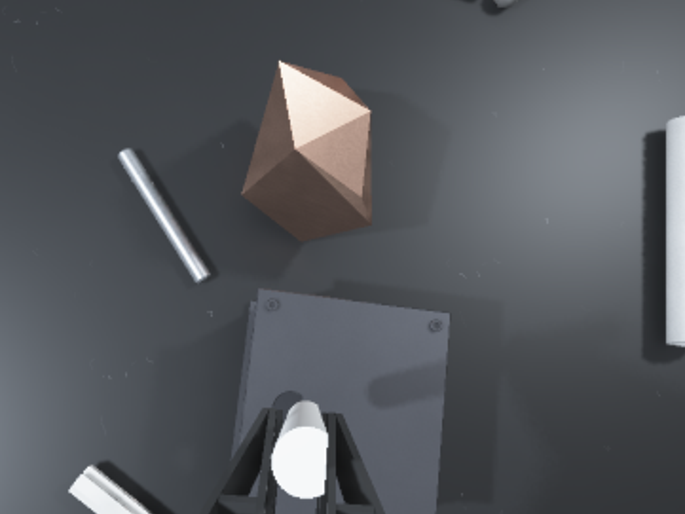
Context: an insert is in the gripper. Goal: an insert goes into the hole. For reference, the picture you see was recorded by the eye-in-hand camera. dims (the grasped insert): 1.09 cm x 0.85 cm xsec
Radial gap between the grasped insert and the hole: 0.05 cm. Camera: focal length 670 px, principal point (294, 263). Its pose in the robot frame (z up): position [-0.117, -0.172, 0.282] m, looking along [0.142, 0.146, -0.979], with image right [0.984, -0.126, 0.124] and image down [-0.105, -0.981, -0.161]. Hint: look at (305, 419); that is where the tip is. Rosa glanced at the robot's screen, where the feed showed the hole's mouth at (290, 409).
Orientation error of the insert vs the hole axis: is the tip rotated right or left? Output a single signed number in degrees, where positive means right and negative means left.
8.1
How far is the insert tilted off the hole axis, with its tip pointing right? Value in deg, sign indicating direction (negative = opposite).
8.1
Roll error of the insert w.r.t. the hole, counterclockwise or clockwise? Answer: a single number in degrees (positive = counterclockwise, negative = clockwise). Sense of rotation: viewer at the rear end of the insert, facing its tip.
2.5
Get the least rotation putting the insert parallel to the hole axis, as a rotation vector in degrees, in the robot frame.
[1, 8, 0]
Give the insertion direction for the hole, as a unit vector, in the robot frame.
[0.00, 0.00, -1.00]
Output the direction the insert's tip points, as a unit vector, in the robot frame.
[0.14, -0.01, -0.99]
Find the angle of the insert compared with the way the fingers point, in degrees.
35.5
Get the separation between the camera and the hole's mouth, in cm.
23.7 cm
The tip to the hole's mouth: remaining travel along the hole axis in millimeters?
Hard to tell when looking along the axis: roughly 29 to 54 mm. A side view would help.
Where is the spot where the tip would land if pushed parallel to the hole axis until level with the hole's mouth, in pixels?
(290, 412)
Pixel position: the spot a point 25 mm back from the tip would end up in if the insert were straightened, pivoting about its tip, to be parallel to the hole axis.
(319, 426)
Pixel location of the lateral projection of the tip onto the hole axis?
(306, 416)
